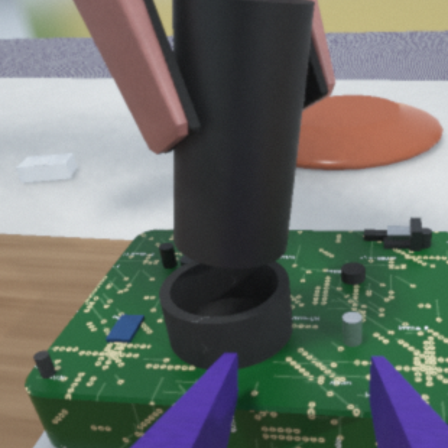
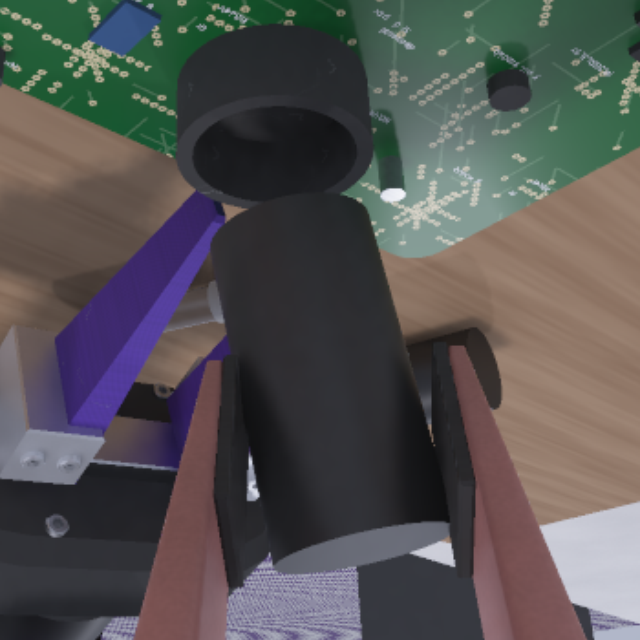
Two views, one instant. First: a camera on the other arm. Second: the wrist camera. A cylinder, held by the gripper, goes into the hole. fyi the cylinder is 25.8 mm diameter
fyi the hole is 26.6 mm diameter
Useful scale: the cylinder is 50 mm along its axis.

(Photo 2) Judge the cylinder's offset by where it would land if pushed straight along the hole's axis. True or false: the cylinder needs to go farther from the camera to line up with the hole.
False
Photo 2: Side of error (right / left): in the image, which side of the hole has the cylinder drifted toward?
Right
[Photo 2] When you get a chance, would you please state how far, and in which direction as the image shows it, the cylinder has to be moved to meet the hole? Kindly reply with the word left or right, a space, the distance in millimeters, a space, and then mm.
left 2 mm
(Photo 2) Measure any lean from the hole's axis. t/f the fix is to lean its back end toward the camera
true
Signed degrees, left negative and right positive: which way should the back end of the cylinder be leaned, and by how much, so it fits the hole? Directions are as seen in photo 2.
-9.6°
